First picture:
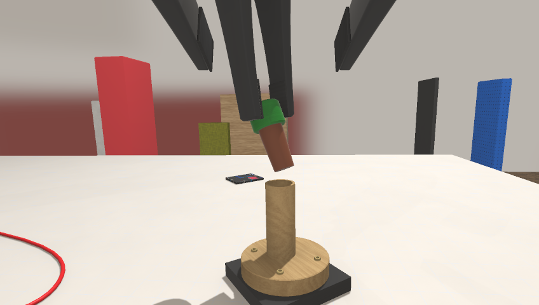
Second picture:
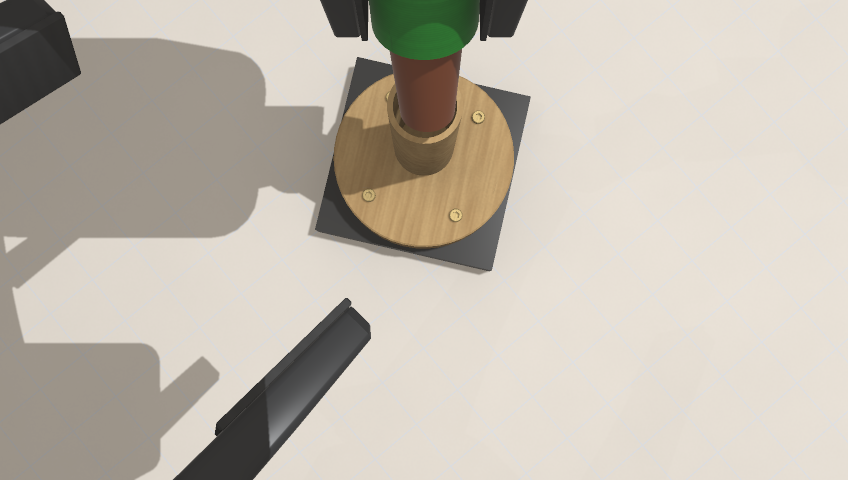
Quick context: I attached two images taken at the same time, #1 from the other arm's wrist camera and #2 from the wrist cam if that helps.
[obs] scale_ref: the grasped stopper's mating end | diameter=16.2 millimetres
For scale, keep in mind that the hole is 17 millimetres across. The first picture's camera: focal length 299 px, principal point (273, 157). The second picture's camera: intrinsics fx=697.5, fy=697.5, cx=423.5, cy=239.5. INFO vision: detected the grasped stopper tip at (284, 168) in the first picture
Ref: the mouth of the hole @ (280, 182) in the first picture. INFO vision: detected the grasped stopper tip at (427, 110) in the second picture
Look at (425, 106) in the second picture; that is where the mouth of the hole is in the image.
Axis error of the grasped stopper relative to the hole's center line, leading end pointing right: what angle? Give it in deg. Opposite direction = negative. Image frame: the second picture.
2
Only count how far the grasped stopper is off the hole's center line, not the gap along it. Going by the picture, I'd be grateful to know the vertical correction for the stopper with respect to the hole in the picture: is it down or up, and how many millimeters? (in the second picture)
Up, 3.7 mm
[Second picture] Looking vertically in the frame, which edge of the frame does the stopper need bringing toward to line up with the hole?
The top edge
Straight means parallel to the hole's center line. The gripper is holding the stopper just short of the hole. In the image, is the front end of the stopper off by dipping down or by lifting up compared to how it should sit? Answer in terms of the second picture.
down
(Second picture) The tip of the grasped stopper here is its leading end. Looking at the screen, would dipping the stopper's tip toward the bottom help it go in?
No
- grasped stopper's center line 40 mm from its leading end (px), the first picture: (264, 112)
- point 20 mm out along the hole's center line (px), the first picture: (279, 153)
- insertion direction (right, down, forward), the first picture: [0.02, 0.99, 0.17]
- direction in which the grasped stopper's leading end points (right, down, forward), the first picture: [0.33, 0.94, -0.12]
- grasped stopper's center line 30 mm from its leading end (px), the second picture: (424, 18)
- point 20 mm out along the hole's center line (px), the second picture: (425, 83)
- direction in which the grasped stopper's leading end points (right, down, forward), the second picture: [0.02, 0.48, 0.88]
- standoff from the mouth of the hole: 10.0 mm
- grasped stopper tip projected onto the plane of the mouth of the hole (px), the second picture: (427, 119)
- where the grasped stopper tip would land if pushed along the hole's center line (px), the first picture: (284, 183)
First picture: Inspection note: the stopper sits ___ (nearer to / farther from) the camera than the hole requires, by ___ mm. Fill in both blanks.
Nearer to, 2.2 mm
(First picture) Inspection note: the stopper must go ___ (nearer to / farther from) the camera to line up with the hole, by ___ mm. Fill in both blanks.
Farther from, 2.2 mm
